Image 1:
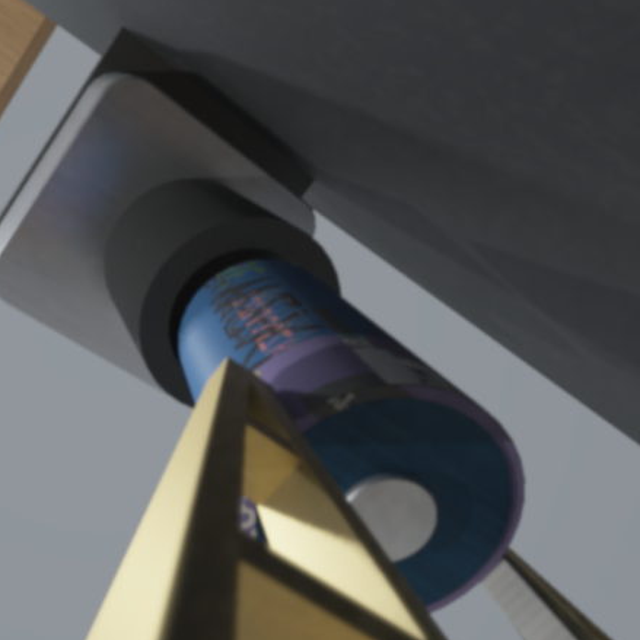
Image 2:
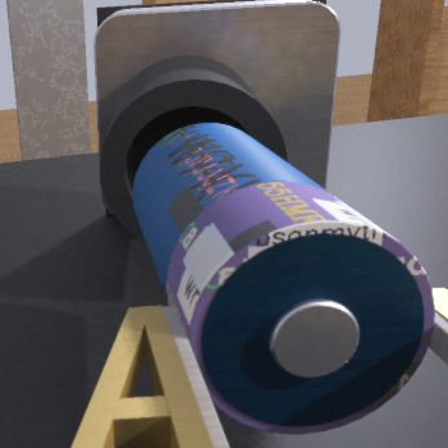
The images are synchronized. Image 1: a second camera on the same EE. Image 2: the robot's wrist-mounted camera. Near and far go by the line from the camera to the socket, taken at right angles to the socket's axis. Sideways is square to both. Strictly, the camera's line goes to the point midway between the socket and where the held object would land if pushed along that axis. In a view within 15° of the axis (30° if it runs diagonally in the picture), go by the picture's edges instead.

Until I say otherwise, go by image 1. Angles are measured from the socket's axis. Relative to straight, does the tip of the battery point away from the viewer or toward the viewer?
away

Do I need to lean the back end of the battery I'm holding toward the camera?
No.

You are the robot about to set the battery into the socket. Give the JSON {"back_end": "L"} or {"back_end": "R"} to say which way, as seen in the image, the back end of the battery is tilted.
{"back_end": "L"}

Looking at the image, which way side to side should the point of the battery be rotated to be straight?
Left

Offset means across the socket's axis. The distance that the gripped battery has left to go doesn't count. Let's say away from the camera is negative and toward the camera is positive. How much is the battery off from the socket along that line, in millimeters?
+2.1 mm

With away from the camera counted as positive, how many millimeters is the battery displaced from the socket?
-2.1 mm
